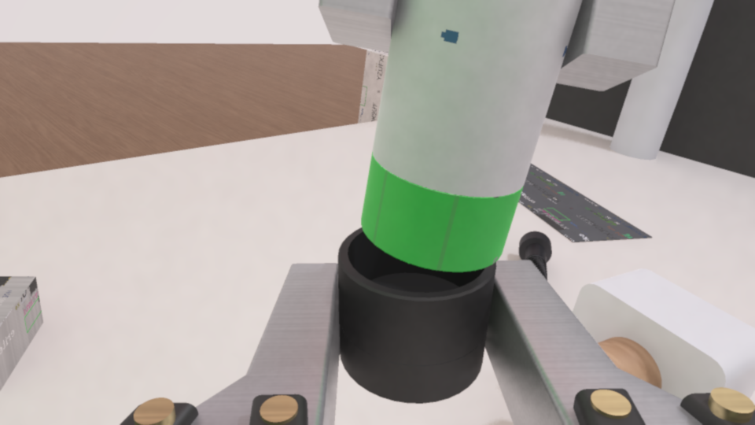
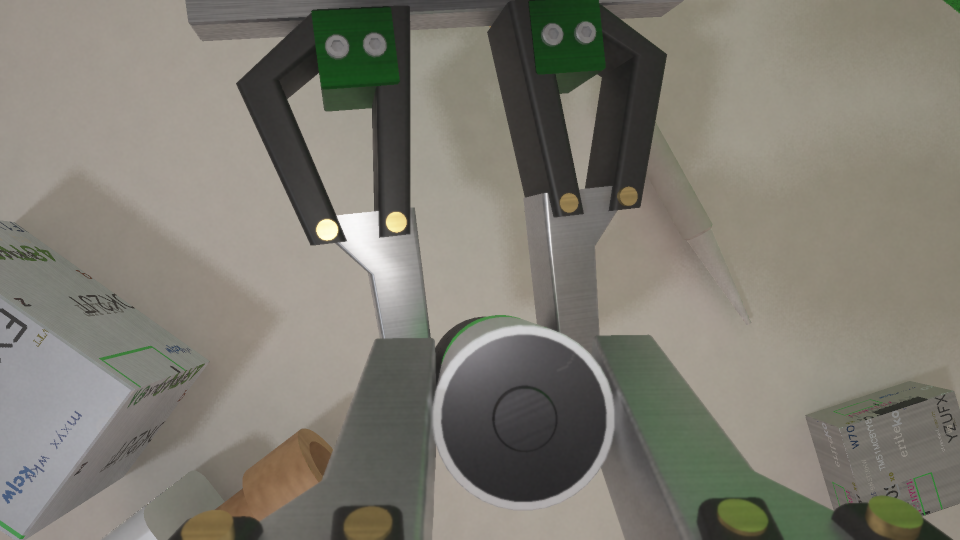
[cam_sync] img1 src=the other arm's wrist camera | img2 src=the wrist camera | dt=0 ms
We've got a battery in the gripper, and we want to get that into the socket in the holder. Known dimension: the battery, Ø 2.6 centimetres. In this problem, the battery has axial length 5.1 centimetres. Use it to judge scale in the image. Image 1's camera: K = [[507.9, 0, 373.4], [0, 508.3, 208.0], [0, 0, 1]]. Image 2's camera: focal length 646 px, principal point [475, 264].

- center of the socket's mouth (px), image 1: [416, 252]
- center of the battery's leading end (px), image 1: [431, 232]
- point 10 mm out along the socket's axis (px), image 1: [419, 205]
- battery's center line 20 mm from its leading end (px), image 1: [456, 127]
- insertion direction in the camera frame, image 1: [-0.02, 0.90, 0.44]
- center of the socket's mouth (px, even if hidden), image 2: [505, 385]
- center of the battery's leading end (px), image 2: [500, 374]
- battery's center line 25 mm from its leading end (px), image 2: [509, 391]
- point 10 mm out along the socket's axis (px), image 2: [515, 392]
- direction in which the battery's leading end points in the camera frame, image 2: [-0.03, 0.05, 1.00]
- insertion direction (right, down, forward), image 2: [-0.17, 0.05, 0.98]
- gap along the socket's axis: 6 mm
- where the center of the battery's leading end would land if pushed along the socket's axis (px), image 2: [494, 371]
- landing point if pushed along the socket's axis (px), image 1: [428, 262]
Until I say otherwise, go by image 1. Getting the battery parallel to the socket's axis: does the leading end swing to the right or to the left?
right
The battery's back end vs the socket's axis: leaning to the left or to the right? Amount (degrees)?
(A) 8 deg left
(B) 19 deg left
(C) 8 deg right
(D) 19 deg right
C
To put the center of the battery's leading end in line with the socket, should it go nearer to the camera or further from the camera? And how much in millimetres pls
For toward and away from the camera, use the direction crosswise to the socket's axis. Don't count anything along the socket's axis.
3 mm further
